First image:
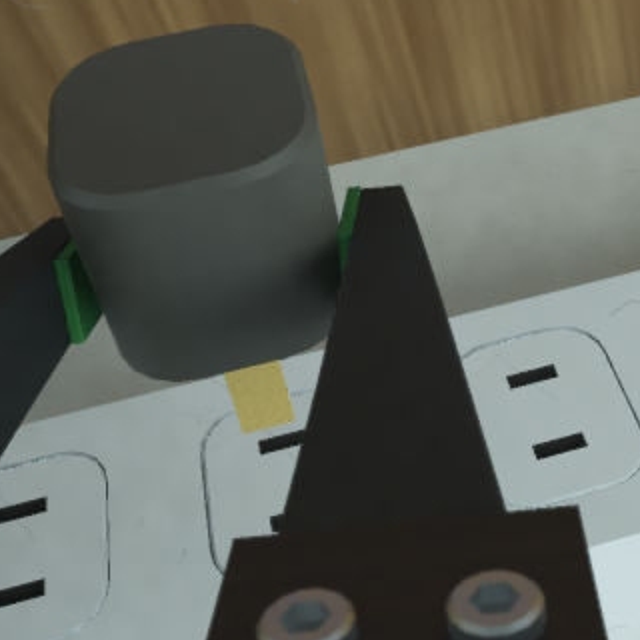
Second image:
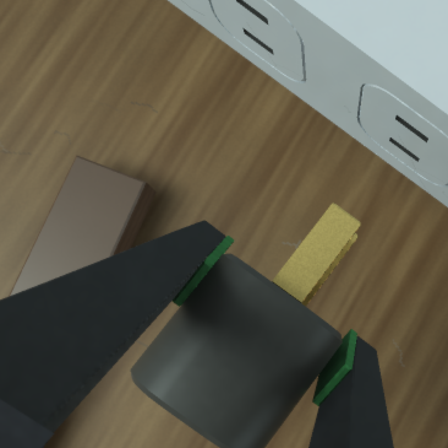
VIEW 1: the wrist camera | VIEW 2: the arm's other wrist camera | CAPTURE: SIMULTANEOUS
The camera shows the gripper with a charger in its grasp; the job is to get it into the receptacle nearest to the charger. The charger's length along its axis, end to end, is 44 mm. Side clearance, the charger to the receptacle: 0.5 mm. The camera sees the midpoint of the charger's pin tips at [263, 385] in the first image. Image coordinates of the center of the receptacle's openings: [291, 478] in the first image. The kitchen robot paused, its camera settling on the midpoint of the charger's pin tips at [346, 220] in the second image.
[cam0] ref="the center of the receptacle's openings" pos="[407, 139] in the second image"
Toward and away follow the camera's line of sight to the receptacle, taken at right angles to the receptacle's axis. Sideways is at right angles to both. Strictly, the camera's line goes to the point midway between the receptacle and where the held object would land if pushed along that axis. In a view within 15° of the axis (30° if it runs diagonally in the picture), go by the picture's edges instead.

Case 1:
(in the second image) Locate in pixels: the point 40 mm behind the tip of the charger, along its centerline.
[211, 396]
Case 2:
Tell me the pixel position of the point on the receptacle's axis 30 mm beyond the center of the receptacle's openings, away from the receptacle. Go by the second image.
[314, 262]
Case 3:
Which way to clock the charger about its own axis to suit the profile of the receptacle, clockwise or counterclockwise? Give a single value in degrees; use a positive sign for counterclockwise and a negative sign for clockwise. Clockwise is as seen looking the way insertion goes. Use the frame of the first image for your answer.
0
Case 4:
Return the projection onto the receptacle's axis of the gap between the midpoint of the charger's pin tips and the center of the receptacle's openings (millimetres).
19.9 mm
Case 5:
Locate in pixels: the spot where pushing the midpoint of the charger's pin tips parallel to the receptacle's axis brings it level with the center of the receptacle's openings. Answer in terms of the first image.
[291, 477]
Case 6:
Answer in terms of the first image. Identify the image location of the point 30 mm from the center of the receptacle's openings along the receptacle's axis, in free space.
[246, 331]
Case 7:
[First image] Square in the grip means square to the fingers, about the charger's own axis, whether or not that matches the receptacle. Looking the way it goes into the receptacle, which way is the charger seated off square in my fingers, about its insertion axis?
Counterclockwise
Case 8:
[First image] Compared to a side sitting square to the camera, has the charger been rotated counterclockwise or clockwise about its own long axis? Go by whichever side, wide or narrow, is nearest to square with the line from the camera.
Clockwise
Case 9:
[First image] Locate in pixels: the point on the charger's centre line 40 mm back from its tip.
[187, 132]
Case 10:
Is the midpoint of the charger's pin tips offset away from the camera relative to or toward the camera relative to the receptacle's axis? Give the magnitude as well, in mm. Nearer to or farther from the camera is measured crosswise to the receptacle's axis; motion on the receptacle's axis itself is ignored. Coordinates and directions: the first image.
Away, 0.1 mm
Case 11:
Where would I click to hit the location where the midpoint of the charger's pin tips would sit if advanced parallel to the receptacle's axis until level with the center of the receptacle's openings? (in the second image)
[407, 139]
